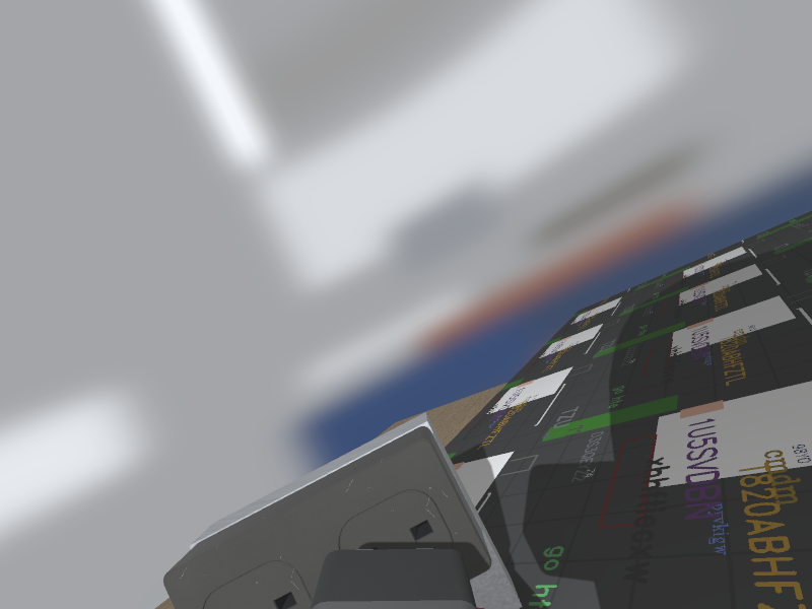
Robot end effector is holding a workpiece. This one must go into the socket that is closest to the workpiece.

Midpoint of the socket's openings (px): x=396, y=544
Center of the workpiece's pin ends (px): x=394, y=553
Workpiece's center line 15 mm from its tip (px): x=394, y=580
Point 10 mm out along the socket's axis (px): x=394, y=558
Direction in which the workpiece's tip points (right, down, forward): [-0.02, -0.01, 1.00]
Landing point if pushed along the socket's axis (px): x=395, y=544
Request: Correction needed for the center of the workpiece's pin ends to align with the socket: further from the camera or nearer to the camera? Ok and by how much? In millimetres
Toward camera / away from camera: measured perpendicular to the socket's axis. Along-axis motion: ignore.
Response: 0.0 mm
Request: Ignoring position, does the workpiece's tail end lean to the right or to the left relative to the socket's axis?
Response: Right
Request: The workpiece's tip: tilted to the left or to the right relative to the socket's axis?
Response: Left
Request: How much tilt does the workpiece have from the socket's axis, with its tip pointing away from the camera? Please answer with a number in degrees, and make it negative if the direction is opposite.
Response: -5
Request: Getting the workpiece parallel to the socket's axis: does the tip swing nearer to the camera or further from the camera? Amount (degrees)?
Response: 5° further
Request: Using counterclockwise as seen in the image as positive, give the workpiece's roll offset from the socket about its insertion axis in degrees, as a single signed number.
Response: -27
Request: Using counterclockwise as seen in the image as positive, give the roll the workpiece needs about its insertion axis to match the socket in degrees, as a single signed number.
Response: 27
